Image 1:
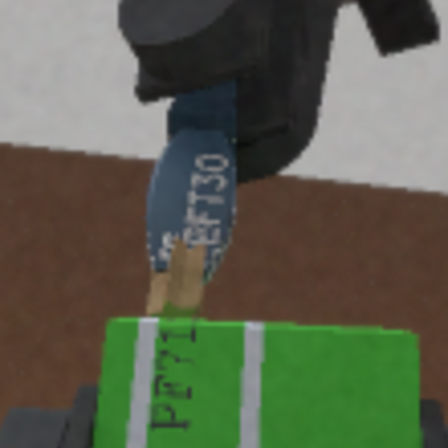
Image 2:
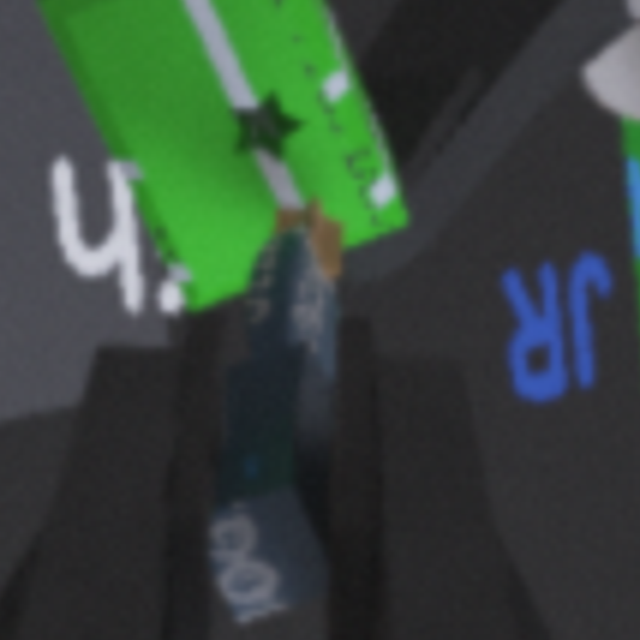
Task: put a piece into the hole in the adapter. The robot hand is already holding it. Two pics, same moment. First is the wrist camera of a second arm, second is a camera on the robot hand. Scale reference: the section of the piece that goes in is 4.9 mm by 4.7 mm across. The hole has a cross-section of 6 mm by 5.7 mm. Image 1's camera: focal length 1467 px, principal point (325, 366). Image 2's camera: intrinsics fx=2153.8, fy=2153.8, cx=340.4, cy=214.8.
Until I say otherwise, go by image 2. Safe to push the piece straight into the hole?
No. Swing the piece's tail end 8 degrees right, pivoting on its leading end. Move the piece 1.9 mm left and 6.4 mm towards the camera. Then guide it straight in.
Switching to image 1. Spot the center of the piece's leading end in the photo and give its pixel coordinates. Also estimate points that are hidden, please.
(174, 317)
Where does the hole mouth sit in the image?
(246, 355)
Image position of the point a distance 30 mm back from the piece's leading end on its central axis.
(206, 104)
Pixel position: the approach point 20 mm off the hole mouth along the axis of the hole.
(255, 183)
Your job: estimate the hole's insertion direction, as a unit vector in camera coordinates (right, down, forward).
[-0.01, 0.83, -0.55]
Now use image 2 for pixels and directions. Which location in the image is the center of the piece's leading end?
(308, 224)
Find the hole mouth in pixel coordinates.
(264, 127)
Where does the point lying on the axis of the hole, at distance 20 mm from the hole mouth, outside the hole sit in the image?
(283, 248)
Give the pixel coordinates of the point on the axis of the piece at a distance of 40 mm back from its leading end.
(266, 543)
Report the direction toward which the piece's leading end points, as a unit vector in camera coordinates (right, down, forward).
[0.04, -0.43, 0.90]
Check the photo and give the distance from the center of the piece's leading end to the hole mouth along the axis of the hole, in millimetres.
3.5 mm
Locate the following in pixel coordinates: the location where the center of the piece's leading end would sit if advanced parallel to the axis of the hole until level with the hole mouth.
(304, 203)
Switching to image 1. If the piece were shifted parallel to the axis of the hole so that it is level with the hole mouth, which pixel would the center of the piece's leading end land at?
(172, 350)
